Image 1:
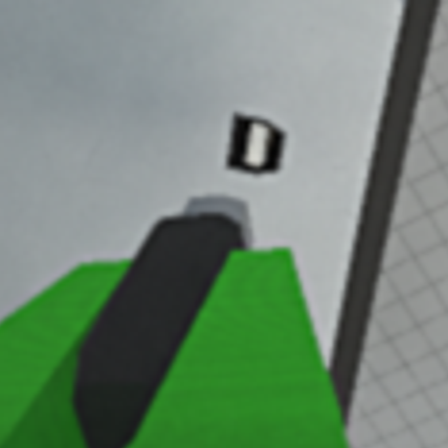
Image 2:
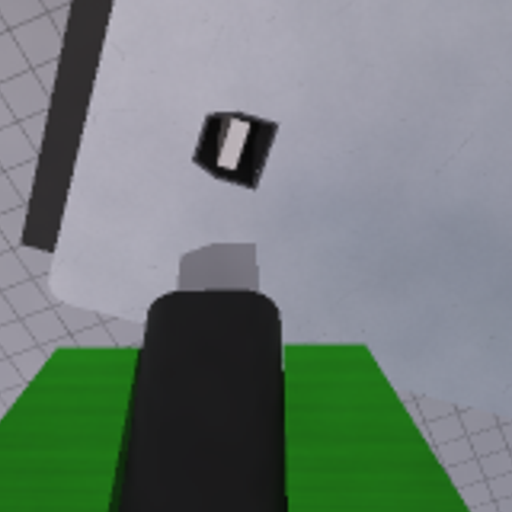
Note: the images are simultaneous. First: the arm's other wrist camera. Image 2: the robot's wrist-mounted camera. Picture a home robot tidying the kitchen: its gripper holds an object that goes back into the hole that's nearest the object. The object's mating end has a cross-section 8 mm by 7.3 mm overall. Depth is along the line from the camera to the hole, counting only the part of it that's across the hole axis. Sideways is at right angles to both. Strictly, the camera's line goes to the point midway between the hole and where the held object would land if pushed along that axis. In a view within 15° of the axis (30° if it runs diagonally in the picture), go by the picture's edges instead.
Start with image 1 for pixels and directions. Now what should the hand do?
Twist the object 19 degrees clockwise, as seen from its back end. Then slide it straight in.
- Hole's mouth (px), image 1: (256, 146)
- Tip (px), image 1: (223, 222)
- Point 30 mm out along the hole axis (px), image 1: (216, 230)
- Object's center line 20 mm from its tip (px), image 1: (188, 297)
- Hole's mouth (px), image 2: (233, 147)
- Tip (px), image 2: (219, 277)
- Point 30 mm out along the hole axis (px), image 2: (226, 286)
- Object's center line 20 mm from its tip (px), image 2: (213, 409)
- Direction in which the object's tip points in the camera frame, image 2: [-0.02, -0.60, 0.80]
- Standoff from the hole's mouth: 28.2 mm
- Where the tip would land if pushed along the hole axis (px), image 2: (228, 148)
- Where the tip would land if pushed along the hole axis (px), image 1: (260, 145)
